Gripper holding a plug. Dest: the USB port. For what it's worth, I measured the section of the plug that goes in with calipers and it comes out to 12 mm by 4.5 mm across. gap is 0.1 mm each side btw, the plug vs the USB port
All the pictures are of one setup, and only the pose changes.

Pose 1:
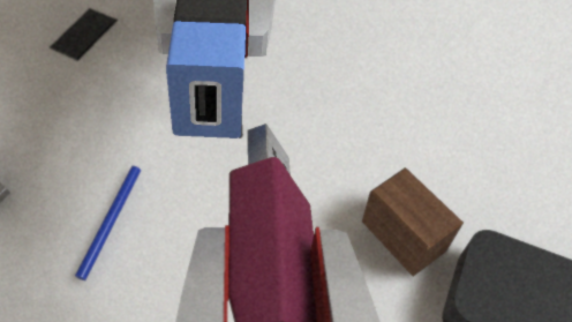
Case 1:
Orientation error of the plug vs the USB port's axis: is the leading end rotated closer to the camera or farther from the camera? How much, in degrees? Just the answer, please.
farther, 6 deg
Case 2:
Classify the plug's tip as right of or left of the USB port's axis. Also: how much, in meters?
right, 0.0139 m
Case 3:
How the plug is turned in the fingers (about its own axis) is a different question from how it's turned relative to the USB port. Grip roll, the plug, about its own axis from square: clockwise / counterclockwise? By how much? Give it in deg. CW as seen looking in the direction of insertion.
counterclockwise, 29 deg
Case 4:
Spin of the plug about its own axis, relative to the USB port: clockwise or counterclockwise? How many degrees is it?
counterclockwise, 29 deg
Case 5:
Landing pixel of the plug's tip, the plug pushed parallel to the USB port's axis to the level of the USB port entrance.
(268, 116)

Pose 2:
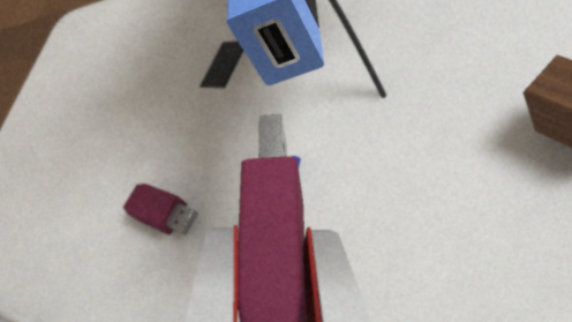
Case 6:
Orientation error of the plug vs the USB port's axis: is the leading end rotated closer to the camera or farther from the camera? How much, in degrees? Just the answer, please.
closer, 5 deg
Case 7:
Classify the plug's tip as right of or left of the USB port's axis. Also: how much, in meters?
left, 0.0016 m
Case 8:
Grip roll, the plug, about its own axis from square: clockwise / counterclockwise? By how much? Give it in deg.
counterclockwise, 11 deg
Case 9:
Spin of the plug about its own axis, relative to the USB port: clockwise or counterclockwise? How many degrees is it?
clockwise, 17 deg
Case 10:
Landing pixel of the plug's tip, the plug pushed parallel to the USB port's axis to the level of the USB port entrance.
(270, 46)

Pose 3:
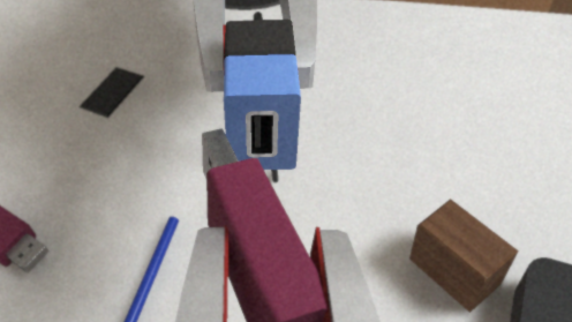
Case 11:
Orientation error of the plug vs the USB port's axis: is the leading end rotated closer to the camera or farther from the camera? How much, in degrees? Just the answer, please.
farther, 1 deg
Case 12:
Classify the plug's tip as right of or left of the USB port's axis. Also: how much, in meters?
left, 0.0107 m
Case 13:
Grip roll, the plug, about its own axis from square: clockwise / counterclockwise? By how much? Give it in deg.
0 deg
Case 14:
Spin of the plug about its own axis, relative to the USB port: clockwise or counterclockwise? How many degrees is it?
clockwise, 3 deg
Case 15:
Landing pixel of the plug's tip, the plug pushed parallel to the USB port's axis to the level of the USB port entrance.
(212, 132)

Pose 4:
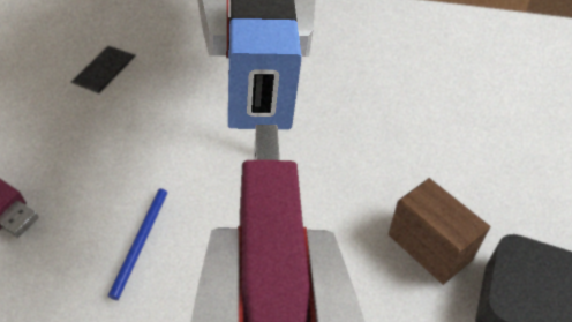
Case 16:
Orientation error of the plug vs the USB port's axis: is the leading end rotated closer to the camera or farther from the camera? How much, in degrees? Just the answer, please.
0 deg
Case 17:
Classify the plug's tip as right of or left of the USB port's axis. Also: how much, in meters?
0.0000 m
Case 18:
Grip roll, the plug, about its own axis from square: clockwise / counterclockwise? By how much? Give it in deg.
0 deg
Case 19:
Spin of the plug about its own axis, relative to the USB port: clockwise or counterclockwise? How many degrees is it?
0 deg
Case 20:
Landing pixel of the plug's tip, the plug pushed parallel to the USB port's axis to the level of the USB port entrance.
(262, 93)

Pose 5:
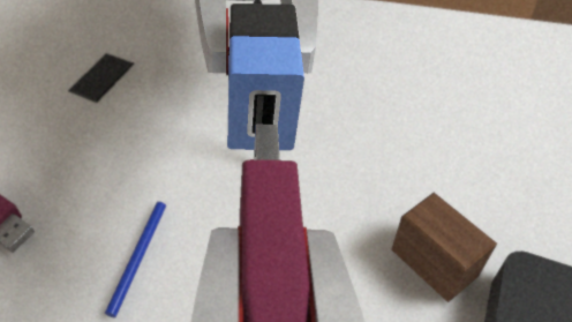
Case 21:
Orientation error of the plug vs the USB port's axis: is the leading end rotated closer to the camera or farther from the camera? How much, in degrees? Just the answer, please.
0 deg
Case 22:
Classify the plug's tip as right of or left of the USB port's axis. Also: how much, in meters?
0.0000 m
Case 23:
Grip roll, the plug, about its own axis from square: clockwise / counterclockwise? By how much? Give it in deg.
0 deg
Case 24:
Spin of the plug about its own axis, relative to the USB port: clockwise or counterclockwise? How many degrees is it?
0 deg
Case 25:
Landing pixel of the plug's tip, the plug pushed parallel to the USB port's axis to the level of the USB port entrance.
(263, 114)

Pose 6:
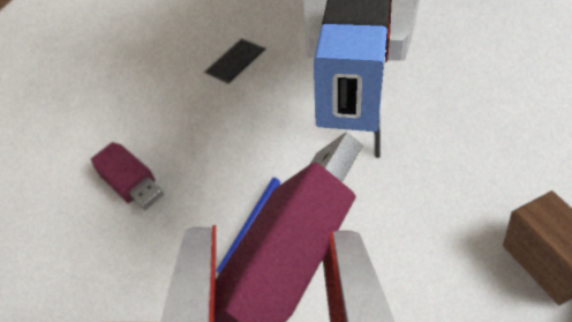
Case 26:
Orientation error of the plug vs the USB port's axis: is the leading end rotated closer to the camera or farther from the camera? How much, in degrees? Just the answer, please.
closer, 2 deg
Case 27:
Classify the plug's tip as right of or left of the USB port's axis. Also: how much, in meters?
0.0000 m
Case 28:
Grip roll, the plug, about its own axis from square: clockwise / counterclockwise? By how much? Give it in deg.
clockwise, 24 deg
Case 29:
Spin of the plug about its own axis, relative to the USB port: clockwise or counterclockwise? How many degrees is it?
clockwise, 35 deg
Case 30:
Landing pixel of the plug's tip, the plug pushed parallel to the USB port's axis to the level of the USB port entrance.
(351, 71)

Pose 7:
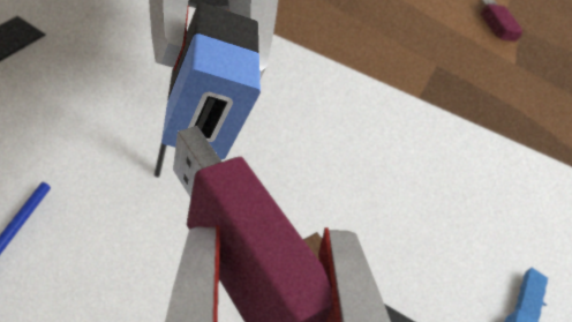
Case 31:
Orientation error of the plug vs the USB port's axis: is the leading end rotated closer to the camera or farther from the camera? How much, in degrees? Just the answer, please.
closer, 4 deg
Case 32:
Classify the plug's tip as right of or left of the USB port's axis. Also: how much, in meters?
left, 0.0047 m
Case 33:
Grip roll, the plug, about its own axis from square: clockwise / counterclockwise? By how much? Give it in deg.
clockwise, 9 deg
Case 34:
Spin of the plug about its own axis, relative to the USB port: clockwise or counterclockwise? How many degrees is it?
counterclockwise, 12 deg
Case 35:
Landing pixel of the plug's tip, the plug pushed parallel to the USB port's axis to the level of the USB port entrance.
(188, 111)

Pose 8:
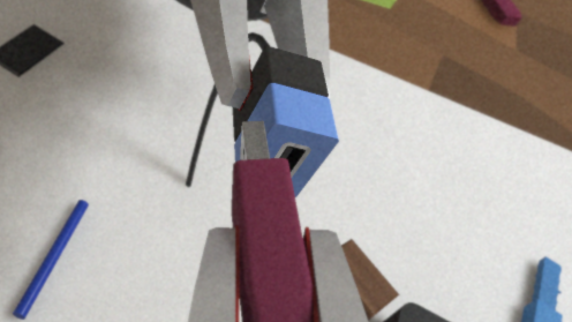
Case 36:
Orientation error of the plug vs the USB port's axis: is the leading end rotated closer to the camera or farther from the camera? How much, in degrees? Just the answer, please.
closer, 2 deg
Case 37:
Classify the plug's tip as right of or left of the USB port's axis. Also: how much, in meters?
left, 0.0068 m
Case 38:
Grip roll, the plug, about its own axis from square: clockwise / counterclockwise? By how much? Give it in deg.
0 deg
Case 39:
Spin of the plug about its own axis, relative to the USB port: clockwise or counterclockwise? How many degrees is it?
counterclockwise, 20 deg
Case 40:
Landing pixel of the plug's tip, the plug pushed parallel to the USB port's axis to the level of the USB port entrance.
(250, 130)
